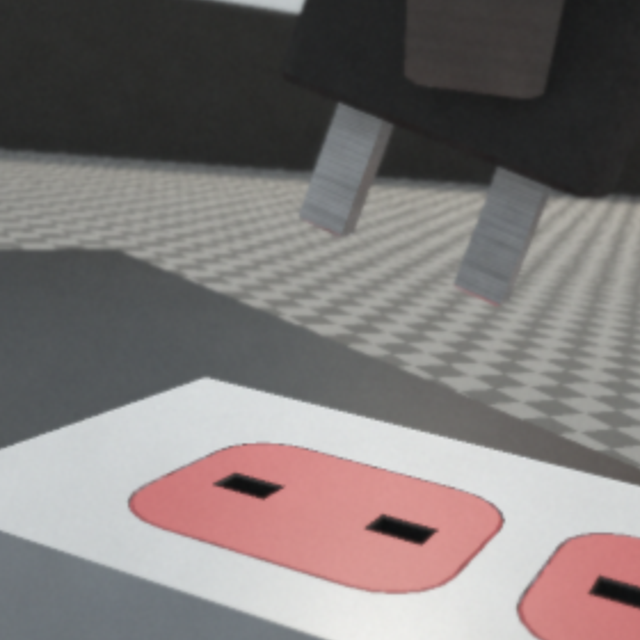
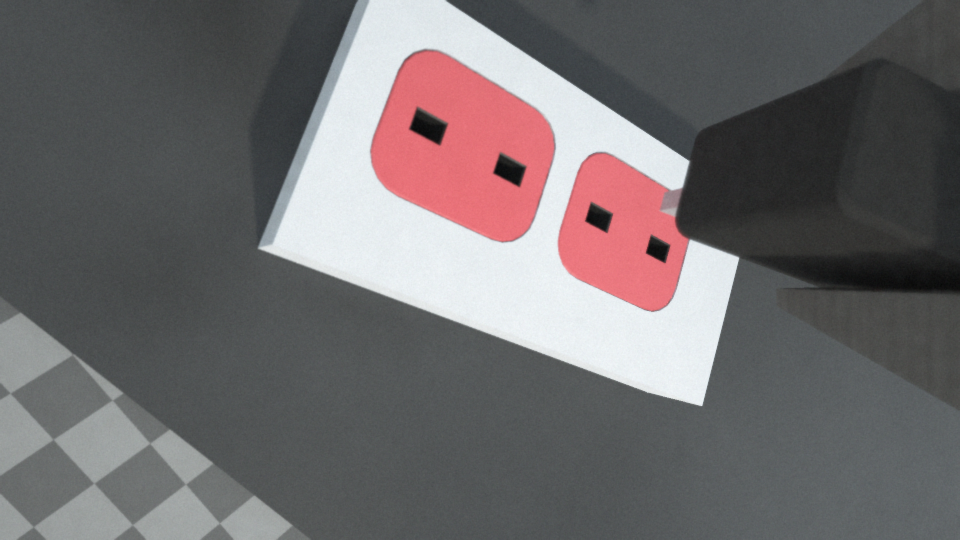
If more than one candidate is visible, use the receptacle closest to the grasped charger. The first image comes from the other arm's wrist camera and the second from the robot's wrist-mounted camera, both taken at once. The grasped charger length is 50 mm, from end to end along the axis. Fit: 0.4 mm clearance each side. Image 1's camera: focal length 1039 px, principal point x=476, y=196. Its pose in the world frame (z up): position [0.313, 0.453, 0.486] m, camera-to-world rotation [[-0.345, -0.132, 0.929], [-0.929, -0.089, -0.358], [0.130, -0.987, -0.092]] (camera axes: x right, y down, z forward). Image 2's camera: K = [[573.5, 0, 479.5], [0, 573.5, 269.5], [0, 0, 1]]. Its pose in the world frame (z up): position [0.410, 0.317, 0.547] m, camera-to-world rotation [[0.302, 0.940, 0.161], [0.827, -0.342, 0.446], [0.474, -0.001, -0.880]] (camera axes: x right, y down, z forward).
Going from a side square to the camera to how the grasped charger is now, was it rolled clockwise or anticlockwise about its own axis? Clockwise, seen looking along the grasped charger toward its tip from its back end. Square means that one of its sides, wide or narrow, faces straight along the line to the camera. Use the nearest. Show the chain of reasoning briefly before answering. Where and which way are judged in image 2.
Across its tip, its midline runs from x=715, y=232 to x=720, y=214
Square to the camera, that would run from x=719, y=233 to x=716, y=214
So it's rolled about 26° clockwise
Answer: Clockwise

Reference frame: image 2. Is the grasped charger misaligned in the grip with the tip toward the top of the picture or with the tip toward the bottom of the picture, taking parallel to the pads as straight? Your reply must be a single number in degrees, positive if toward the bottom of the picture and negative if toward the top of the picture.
1

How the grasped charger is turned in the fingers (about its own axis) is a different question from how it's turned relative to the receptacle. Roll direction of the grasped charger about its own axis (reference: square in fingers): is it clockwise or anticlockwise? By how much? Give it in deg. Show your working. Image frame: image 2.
Across its tip, its midline runs from x=715, y=232 to x=720, y=214
Square in the fingers, that would run from x=717, y=233 to x=717, y=214
So it's rolled about 17° clockwise
Answer: 17° clockwise

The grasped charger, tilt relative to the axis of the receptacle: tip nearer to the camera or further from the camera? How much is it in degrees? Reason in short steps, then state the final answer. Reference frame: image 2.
Tip at x=717, y=223
30 mm back along its center line: x=842, y=205
If it were straight, that would be at x=871, y=210
The difference has a component of 24.0 px nearer to the camera
At about 3.52 px/mm, that's 24.0 / 3.52 = 6.8 mm
Its back end leans asin(6.8 / 30) = 13° that way, so its tip points further from the camera
Answer: 13° further

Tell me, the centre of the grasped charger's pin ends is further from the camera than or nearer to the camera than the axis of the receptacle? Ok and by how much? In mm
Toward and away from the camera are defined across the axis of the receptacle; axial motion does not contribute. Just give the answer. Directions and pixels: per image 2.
5.9 mm nearer

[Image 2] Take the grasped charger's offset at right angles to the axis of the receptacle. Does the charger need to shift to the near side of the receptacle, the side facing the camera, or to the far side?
far

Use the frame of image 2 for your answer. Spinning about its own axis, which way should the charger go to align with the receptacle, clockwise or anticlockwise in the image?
It should go clockwise.

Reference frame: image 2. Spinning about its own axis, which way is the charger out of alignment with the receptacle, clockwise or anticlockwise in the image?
It's out anticlockwise.

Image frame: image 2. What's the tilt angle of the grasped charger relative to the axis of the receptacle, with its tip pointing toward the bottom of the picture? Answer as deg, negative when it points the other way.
2

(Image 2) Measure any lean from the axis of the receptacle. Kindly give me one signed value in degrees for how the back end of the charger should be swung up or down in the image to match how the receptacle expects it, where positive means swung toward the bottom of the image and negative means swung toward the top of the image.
+2°
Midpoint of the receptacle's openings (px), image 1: x=323, y=506
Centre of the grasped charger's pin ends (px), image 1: x=400, y=261
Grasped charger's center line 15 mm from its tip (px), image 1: x=442, y=148
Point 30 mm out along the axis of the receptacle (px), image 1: x=351, y=275
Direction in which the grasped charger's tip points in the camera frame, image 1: [-0.35, 0.93, 0.10]
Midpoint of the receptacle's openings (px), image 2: x=629, y=233
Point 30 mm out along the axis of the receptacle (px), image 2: x=726, y=226
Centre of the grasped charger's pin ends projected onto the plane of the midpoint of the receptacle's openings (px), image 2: x=612, y=232
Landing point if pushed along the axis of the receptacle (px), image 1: x=369, y=512

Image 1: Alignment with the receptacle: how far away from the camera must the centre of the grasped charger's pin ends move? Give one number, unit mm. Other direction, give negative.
0.5
